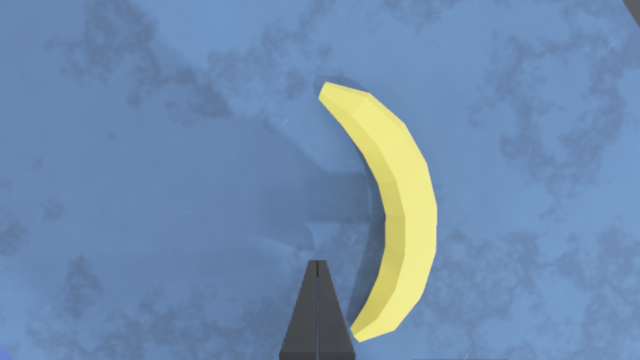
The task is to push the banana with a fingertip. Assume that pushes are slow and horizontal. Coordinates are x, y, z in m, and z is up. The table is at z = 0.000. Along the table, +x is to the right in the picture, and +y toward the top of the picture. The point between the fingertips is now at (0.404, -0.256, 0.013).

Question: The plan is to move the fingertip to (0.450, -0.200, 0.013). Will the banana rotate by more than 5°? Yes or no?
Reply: Yes
